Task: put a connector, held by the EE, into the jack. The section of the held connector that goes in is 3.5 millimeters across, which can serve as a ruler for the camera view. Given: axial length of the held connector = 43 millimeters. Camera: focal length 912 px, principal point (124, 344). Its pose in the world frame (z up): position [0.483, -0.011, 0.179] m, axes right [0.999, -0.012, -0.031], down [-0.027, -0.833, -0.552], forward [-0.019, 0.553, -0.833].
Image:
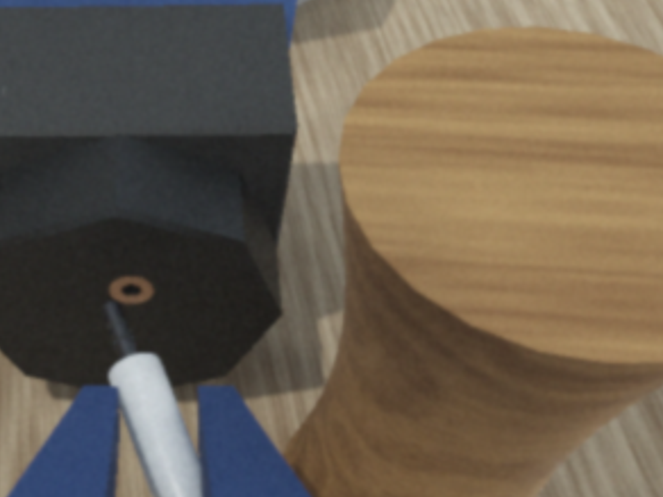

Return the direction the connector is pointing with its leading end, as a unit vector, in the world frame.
[-0.29, 0.96, 0.01]
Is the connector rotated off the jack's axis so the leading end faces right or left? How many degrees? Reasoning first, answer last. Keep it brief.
Leading end at (110, 305)
30 mm back along its center line: (165, 451)
If it were straight, that would be at (104, 459)
The difference has a component of 60.5 px right
At about 6.32 px/mm, that's 60.5 / 6.32 = 9.6 mm
Its rear end leans asin(9.6 / 30) = 19° that way, so its leading end points left
Answer: 19° left
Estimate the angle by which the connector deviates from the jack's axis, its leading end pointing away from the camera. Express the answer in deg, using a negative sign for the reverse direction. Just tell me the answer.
+1
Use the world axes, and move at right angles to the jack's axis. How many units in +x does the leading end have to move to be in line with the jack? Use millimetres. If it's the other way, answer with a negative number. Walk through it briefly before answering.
Move right ≈ 3.7 mm, along [1.00, -0.03, -0.05]
Move away from the camera ≈ 5.2 mm, along [-0.05, 0.00, -1.00]
x: 3.7 × 1.0 + 5.2 × -0.05 = 3.4 mm
Answer: +3.4
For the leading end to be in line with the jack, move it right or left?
Right
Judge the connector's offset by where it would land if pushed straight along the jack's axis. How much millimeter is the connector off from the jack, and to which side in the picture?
3.7 mm to the left
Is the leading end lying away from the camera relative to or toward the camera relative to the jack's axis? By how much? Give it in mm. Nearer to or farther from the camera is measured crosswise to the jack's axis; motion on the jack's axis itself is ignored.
5.2 mm toward
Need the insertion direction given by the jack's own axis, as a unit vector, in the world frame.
[0.03, 1.00, 0.00]
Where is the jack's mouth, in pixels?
(131, 290)
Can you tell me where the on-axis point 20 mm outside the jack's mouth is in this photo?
(129, 382)
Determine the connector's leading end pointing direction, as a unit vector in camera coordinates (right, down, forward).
[-0.30, -0.79, 0.53]
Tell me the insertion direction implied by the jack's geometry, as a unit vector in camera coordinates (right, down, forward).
[0.02, -0.83, 0.55]
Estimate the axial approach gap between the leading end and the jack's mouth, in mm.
7.4
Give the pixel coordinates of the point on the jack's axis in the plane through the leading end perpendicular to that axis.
(130, 322)
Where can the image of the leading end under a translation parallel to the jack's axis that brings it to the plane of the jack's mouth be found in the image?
(111, 272)
